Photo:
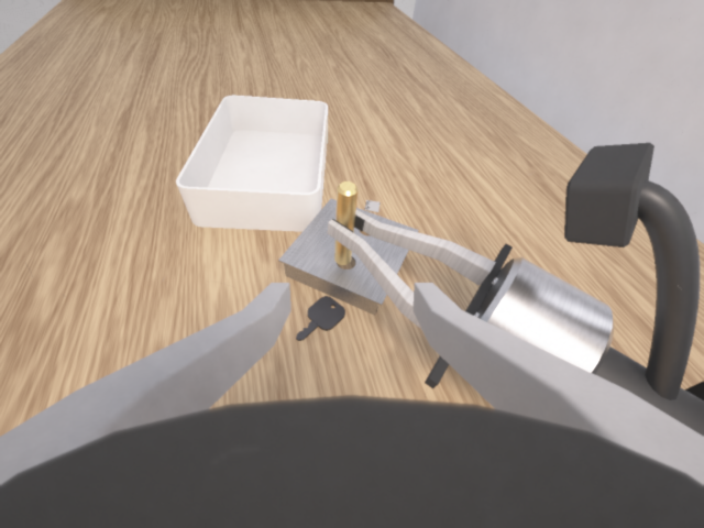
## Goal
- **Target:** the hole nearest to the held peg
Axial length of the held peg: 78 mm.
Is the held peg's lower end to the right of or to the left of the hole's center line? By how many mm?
left, 3.1 mm

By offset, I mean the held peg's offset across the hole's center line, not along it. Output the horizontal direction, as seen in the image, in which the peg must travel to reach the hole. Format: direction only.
right

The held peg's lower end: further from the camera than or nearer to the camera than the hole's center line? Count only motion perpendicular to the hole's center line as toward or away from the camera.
nearer

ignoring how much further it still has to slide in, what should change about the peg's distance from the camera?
make it farther

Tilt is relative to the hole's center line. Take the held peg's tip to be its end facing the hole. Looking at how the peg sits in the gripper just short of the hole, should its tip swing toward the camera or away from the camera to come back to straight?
Its tip should swing 2° toward the camera.

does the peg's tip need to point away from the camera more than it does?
no

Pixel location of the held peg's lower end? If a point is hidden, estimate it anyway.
(342, 260)

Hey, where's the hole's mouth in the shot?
(346, 262)

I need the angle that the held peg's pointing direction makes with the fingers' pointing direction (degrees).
94°

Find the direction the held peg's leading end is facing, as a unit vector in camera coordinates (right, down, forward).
[-0.06, 0.62, 0.78]

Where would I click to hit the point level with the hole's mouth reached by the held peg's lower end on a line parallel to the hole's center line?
(342, 265)
